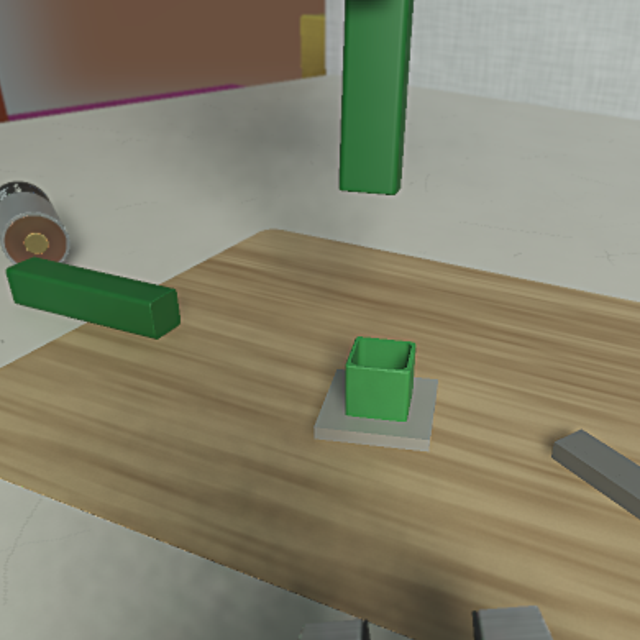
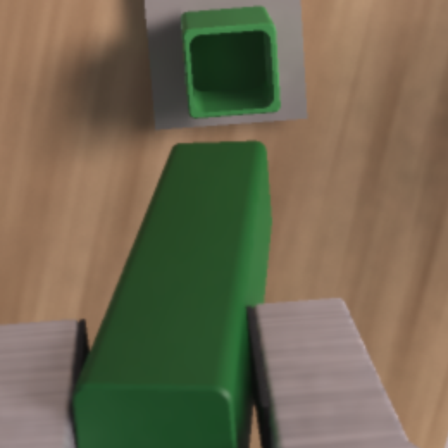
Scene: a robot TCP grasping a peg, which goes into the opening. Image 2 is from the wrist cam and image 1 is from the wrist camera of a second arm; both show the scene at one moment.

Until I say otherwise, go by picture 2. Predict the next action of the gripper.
Swing the peg's rear end 8.9 deg to the right, pivoting on its tip. Move the peg 6.4 mm to the right and 4.7 mm nearer to the camera. Then slide it straight in.
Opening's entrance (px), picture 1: (381, 353)
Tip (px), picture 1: (370, 189)
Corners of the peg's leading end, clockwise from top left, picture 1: (337, 190), (347, 184), (401, 189), (395, 195)
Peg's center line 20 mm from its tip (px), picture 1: (374, 109)
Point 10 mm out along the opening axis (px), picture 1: (383, 323)
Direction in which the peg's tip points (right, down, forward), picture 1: [-0.07, 0.91, 0.40]
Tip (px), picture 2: (221, 186)
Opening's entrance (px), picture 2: (232, 71)
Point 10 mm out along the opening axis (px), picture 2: (236, 85)
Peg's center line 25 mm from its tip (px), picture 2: (204, 258)
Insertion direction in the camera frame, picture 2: [0.02, -0.18, 0.98]
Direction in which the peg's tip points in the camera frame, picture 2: [0.17, -0.19, 0.97]
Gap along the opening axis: 46.7 mm
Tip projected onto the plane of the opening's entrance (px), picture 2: (206, 99)
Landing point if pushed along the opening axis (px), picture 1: (366, 342)
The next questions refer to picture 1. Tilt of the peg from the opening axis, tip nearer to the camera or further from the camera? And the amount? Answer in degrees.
8.9 deg nearer
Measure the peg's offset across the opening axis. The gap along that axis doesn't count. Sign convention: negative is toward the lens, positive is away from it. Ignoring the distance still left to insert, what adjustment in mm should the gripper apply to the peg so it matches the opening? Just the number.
-6.4
